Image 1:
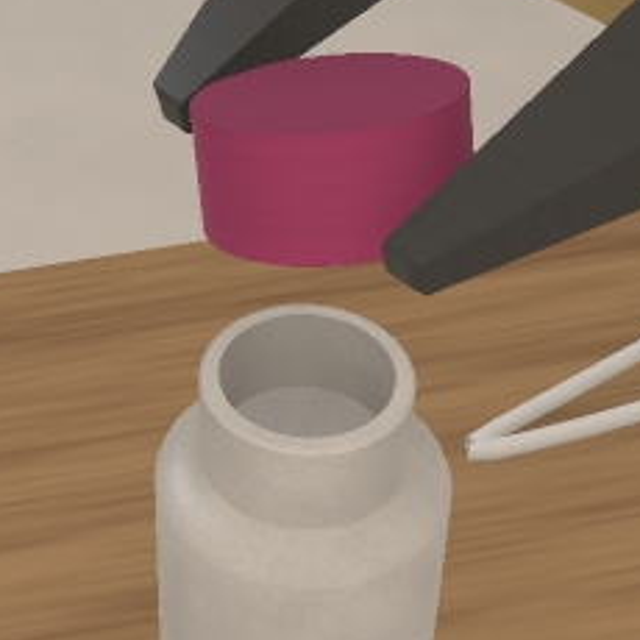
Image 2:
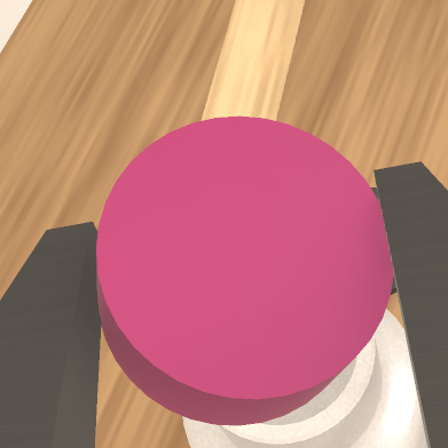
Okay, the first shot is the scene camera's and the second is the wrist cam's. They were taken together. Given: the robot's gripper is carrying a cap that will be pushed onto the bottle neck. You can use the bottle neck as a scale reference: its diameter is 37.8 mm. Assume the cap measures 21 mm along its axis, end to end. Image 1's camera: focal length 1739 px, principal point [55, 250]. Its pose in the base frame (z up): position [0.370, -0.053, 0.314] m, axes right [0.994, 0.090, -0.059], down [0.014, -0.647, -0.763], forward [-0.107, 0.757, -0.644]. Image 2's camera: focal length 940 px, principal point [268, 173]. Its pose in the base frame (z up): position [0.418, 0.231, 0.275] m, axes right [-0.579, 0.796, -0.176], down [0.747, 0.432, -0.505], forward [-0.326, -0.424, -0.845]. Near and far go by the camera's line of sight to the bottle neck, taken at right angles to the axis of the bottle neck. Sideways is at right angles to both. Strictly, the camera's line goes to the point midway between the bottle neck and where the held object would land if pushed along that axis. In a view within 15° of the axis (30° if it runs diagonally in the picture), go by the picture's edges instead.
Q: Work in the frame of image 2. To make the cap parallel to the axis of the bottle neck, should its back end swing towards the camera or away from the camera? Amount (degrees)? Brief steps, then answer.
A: Bottom at [231, 291]
20 mm back along its center line: [247, 250]
If it were straight, that would be at [202, 238]
The difference has a component of 27.3 px towards the camera
At about 5.9 px/mm, that's 27.3 / 5.9 = 4.6 mm
Its back end leans asin(4.6 / 20) = 13° that way, so its bottom points away from the camera
So: Away, 13 deg
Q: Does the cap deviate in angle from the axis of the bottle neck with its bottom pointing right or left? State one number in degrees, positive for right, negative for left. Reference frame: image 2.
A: -15
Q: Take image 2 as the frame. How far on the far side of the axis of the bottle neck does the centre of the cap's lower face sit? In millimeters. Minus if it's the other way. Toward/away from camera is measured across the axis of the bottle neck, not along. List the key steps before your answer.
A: Image 2: bottom at [231, 291], bottle neck at [280, 348]
Image 1: bottom at [338, 216], bottle neck at [306, 373]
Let g be the gap along the axis, d the offset away from image 2's camera, and s the offset to the right in image 2
s ≈ -3.4 mm
In image 2 it looks 11.8 mm out along the axis: 0.38 g + 0.92 d + 0.02 s = 11.8
In image 1 it looks 25.7 mm out along the axis: 0.72 g - 0.63 d + 0.31 s = 25.7
Solving: g = 35.6 mm, d = -1.8 mm
So: -1.8
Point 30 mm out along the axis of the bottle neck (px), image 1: [312, 242]
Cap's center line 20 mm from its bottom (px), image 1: [328, 97]
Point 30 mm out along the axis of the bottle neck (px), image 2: [251, 287]
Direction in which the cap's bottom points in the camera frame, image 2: [-0.16, 0.42, 0.90]
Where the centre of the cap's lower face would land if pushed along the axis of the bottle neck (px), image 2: [268, 363]
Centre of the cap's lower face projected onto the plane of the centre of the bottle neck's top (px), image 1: [328, 374]
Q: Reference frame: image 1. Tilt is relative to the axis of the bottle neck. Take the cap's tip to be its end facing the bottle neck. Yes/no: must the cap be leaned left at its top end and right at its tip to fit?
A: no
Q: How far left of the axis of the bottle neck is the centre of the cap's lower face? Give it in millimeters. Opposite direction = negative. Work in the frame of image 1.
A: -3.8
